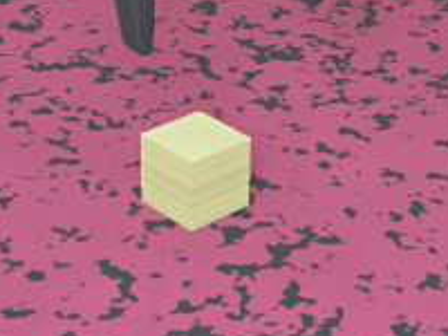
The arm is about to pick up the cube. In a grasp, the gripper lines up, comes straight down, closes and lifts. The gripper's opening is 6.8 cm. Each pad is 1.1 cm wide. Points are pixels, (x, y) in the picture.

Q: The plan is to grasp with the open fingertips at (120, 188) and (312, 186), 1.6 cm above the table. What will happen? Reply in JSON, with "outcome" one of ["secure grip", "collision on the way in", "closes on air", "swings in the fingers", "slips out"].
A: {"outcome": "slips out"}
